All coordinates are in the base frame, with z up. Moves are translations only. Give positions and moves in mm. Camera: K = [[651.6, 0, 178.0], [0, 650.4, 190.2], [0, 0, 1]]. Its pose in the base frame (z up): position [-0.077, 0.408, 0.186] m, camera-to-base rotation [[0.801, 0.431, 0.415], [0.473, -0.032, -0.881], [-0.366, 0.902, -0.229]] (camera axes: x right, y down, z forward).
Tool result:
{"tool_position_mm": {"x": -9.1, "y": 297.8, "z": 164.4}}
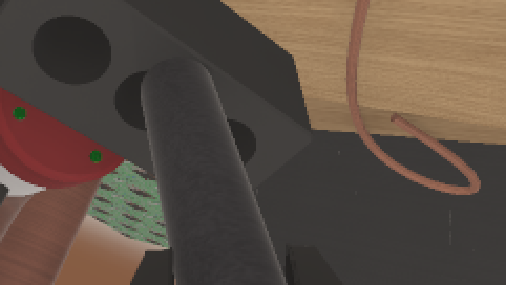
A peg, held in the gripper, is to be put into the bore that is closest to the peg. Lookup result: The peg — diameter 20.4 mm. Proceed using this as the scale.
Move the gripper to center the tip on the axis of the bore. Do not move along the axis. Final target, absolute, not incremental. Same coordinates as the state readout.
{"x": -11.6, "y": 291.0, "z": 169.8}

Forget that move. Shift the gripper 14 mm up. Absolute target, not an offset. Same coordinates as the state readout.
{"x": -9.1, "y": 297.8, "z": 178.4}
